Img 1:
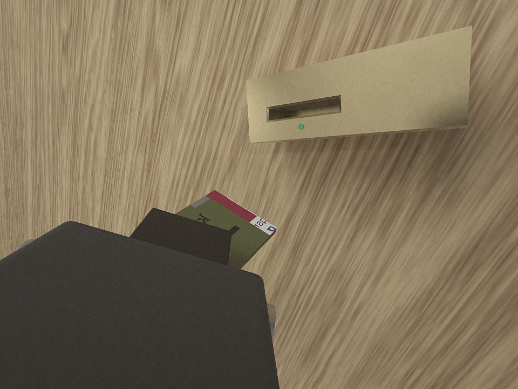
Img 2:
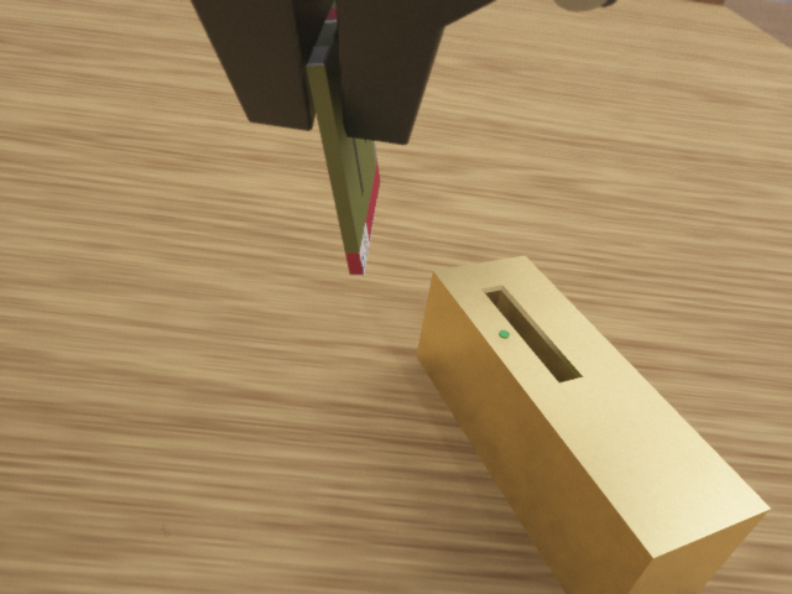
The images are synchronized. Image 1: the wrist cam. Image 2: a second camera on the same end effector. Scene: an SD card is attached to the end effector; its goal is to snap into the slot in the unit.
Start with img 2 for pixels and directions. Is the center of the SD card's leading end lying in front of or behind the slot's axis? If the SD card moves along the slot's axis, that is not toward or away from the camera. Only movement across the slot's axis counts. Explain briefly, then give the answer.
Img 2: leading end at [366, 225], slot at [528, 329]
Img 1: leading end at [244, 210], slot at [300, 109]
Let g be the gap along the axis, d the offset away from img 2's camera, and s the offset to the right in img 2
s ≈ -31.0 mm
In img 2 it looks 7.6 mm out along the axis: 0.79 g + 0.6 d + 0.1 s = 7.6
In img 1 it looks 10.5 mm out along the axis: 0.45 g + 0.84 d - 0.29 s = 10.5
Solving: g = 20.5 mm, d = -9.2 mm
Final answer: In front

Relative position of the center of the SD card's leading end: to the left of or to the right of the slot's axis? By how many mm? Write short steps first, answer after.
Leading end at [366, 225], slot at [528, 329]
Gap along the axis ≈ 20.5 mm
Pushed straight in, it lands at [355, 323]
Its miss has a component of 169.8 px to the left
Scale that way ≈ 5.47 px/mm
Offset = 169.8 / 5.47 = 31.0 mm
Final answer: Left, 31.0 mm

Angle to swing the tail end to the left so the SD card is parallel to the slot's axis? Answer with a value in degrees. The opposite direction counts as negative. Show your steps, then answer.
Leading end at [366, 225]
30 mm back along its center line: [334, 37]
If it were straight, that would be at [388, 29]
The difference has a component of 45.3 px to the left
At about 7.68 px/mm, that's 45.3 / 7.68 = 5.9 mm
Its tail end leans asin(5.9 / 30) = 11° that way, so its leading end points to the right
Final answer: -11

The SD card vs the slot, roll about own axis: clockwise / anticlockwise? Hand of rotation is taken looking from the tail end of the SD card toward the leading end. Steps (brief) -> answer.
Across its leading end, its midline runs from [360, 226] to [373, 225]
Matched to the slot, that would run from [360, 228] to [372, 223]
So it's rolled about 28° clockwise
Final answer: Clockwise

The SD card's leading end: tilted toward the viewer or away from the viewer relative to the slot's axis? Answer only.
Away

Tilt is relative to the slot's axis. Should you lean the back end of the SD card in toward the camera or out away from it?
away
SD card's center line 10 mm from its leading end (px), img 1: [224, 225]
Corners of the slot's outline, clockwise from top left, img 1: [267, 109], [338, 97], [339, 110], [268, 120]
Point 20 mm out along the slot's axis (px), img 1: [268, 103]
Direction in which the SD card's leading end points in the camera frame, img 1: [0.54, -0.39, 0.75]
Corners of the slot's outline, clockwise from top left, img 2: [485, 290], [501, 287], [578, 375], [560, 379]
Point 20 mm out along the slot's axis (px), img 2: [558, 240]
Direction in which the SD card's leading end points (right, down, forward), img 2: [0.11, 0.71, 0.70]
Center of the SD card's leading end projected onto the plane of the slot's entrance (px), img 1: [277, 198]

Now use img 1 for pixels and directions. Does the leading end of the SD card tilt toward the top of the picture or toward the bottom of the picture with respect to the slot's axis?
Up

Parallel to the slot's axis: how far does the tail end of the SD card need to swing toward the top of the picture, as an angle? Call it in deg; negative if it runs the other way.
14
